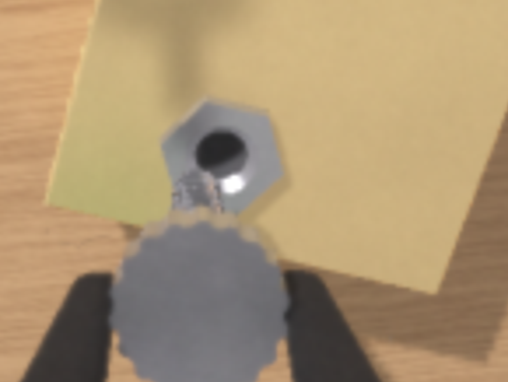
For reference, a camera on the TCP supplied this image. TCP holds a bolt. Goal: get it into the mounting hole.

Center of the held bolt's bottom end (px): (197, 193)
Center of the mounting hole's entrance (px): (222, 159)
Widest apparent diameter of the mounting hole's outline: 54 px
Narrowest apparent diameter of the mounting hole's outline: 49 px
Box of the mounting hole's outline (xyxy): [195, 135, 248, 183]
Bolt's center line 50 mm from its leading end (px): (198, 292)
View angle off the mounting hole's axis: 28°
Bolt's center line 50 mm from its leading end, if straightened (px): (213, 374)
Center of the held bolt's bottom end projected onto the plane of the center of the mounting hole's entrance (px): (194, 161)
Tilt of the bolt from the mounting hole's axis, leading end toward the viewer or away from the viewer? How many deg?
Away, 14°
